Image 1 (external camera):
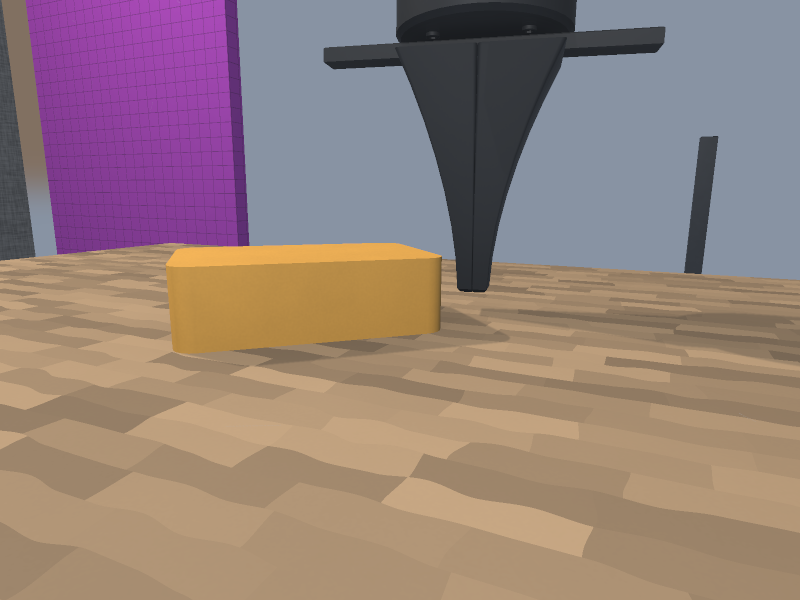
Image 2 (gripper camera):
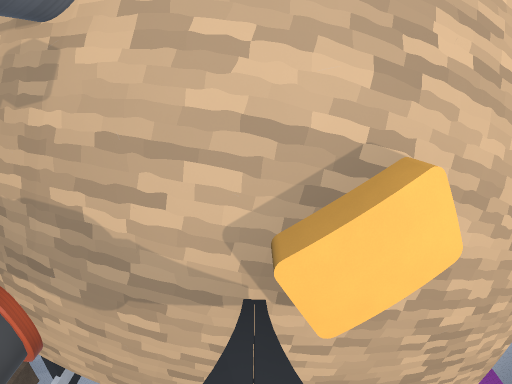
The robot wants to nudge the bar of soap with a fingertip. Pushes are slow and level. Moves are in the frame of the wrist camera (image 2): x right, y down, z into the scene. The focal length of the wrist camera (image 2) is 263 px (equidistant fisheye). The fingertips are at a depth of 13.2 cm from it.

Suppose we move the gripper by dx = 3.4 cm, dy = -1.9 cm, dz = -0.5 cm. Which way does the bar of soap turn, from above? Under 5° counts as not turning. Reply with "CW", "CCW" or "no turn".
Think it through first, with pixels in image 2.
The push goes from [254, 307] to [320, 275].
In image 2, it goes mostly right.
The center of mass is at [373, 250]. Projected to the push's height, it's at [369, 246].
The push's line passes through the center of mass.
Pushing right, through the center of mass, slides it with almost no turn.
Answer: no turn
